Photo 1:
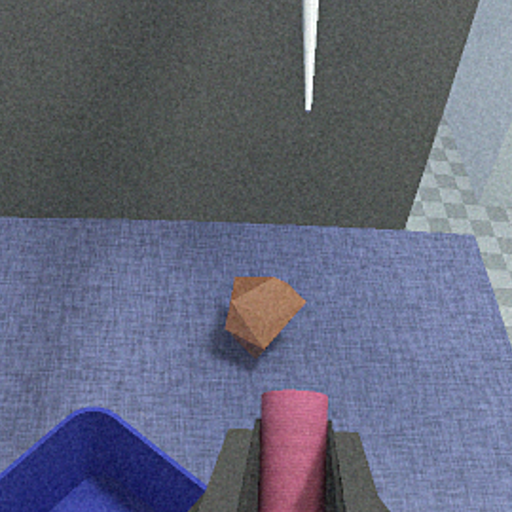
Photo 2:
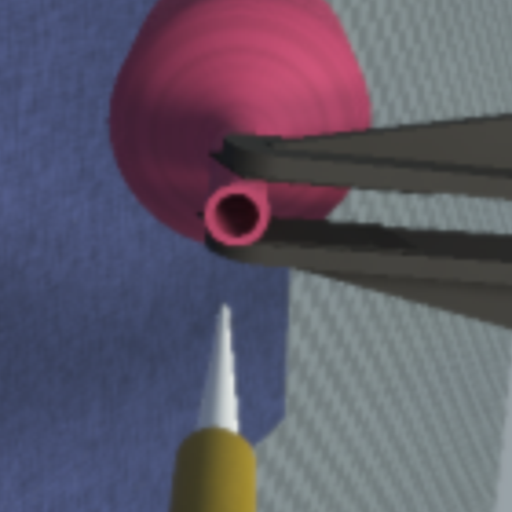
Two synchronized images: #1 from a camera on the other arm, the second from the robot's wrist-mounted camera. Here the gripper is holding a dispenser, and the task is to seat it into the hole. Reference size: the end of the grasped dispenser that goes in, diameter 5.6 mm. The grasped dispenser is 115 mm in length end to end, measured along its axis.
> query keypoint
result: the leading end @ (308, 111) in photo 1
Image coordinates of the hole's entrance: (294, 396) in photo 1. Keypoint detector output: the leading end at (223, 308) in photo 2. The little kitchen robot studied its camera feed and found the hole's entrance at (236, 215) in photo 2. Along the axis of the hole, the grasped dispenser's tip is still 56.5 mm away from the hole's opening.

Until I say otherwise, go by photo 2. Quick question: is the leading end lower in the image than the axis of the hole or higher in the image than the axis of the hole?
higher

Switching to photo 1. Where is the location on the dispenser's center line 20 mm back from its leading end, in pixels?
(309, 29)

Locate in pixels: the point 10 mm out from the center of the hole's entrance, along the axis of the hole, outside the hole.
(296, 339)

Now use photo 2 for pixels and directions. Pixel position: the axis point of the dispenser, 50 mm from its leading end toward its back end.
(215, 451)

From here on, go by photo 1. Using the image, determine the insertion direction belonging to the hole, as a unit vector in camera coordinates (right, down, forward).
[-0.02, 0.97, -0.25]

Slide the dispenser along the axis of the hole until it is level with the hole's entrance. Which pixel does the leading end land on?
(299, 398)

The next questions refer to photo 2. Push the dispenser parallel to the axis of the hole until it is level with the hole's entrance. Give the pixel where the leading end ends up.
(229, 208)

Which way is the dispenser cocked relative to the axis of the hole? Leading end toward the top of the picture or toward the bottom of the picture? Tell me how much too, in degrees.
up, 1°

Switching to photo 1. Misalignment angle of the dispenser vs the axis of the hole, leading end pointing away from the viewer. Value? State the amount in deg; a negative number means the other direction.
0

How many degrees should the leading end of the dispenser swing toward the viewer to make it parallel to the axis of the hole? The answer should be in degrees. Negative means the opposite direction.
0
